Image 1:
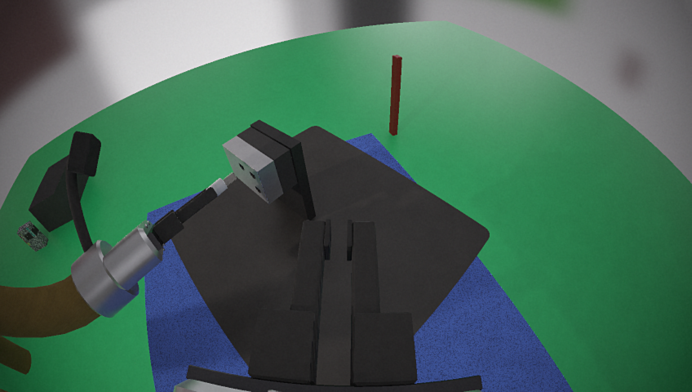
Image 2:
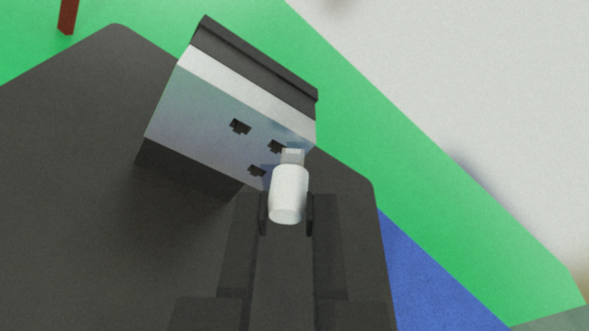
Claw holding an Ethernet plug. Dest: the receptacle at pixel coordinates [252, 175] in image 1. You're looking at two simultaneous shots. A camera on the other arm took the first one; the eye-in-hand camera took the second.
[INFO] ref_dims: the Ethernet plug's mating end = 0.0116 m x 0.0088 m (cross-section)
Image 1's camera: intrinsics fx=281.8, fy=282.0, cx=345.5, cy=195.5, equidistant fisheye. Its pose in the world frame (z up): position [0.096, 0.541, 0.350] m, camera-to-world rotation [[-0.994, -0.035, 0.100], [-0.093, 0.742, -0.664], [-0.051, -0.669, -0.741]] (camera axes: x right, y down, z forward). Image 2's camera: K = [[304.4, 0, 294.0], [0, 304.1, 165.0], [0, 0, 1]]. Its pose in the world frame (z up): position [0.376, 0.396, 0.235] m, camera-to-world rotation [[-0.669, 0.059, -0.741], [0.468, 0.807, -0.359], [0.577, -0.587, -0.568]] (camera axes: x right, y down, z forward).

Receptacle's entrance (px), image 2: (277, 146)
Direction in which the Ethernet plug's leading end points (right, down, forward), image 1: [0.67, -0.63, 0.39]
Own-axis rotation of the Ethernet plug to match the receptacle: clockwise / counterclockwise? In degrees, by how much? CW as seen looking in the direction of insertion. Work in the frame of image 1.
Clockwise, 35°
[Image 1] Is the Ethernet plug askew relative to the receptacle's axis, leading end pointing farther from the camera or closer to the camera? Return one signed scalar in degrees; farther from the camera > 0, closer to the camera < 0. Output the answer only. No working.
-4
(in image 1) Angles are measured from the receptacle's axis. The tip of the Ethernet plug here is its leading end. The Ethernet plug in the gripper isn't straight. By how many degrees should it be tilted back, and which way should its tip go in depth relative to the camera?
4°, tip away from the camera
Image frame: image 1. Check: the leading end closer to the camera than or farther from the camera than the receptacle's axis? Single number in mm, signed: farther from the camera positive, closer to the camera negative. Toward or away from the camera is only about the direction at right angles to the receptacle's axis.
-11.4
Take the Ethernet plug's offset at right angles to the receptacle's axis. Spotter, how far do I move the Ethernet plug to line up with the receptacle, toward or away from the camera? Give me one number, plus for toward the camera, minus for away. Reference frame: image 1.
-11.4 mm
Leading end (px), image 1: (233, 174)
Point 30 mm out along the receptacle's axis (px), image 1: (233, 189)
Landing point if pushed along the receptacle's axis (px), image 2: (294, 128)
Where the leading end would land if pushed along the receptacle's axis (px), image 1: (248, 164)
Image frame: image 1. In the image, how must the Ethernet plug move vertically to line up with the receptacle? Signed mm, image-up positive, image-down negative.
-13.5 mm
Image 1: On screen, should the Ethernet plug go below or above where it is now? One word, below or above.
below
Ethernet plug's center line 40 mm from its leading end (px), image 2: (285, 215)
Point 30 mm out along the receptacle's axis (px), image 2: (274, 182)
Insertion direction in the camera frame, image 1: [0.66, -0.58, 0.48]
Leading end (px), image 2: (293, 152)
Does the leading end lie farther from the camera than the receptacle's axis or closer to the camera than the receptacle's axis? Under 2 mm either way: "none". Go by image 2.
Closer
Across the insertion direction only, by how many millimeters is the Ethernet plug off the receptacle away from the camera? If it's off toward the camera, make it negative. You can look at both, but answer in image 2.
-15.0 mm
